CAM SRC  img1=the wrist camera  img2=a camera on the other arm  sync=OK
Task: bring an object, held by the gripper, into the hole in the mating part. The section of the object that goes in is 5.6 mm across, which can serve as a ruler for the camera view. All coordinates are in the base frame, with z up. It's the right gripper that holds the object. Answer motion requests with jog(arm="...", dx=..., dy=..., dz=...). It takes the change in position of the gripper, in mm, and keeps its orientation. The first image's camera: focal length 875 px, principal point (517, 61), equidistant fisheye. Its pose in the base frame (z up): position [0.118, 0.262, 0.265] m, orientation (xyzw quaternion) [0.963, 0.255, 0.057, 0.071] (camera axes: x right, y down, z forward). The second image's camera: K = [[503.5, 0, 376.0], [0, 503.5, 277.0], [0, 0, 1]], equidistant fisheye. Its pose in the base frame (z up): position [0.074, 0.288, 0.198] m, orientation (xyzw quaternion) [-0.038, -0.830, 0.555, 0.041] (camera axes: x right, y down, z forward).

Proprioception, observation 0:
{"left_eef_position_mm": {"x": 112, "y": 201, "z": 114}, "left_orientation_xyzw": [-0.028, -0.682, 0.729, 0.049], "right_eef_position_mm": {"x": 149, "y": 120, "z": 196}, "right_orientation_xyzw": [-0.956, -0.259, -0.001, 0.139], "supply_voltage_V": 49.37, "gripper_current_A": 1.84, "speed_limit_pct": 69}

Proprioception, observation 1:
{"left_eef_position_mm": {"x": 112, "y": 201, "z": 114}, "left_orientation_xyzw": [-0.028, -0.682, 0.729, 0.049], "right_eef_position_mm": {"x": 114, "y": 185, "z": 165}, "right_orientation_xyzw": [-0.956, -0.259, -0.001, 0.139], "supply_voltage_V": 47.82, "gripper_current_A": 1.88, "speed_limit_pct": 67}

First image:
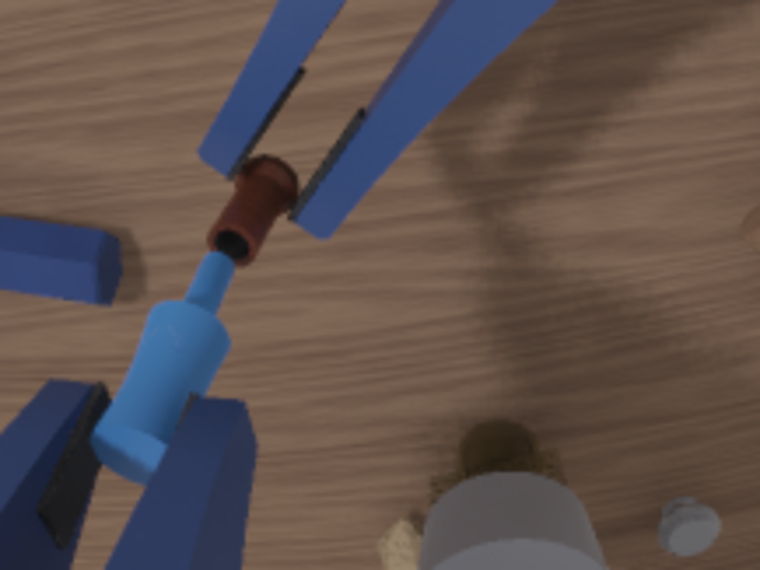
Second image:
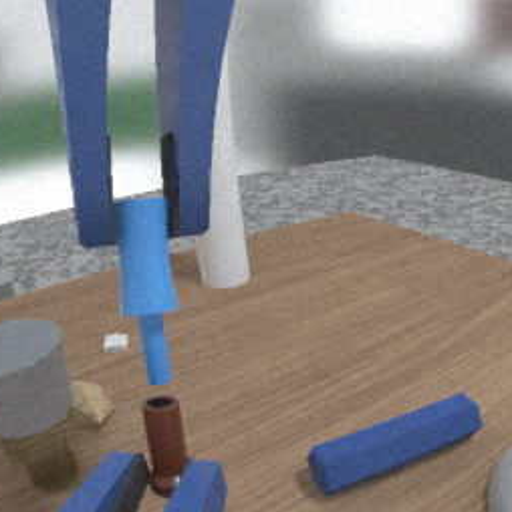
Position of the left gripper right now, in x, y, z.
{"x": 112, "y": 201, "z": 114}

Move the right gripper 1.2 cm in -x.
jog(arm="right", dx=-12, dy=0, dz=0)
